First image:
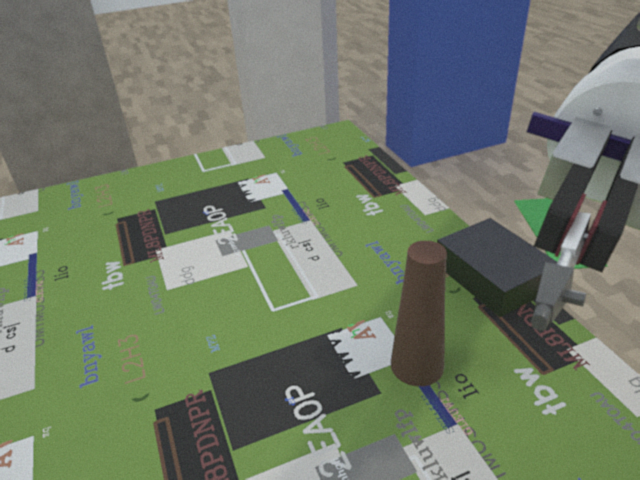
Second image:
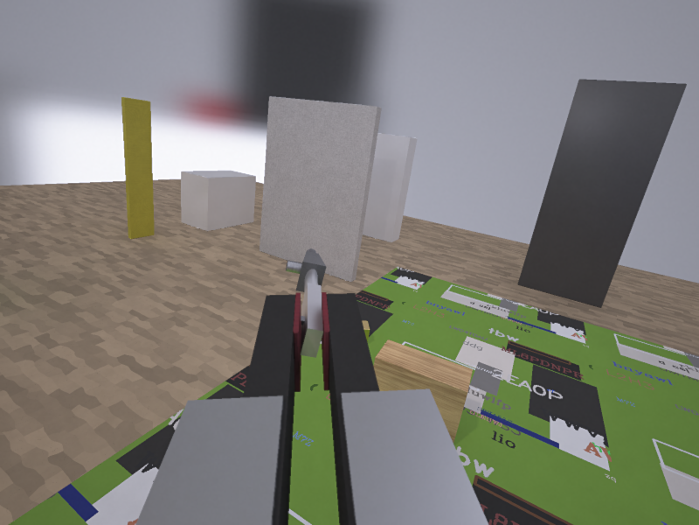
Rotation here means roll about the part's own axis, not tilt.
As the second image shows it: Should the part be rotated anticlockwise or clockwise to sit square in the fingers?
Anticlockwise
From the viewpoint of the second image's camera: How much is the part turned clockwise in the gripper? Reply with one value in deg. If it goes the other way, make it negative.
13
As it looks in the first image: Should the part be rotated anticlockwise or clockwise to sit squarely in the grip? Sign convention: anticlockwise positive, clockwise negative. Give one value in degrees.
-13
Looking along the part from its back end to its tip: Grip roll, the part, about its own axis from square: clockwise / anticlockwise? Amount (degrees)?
13 degrees clockwise
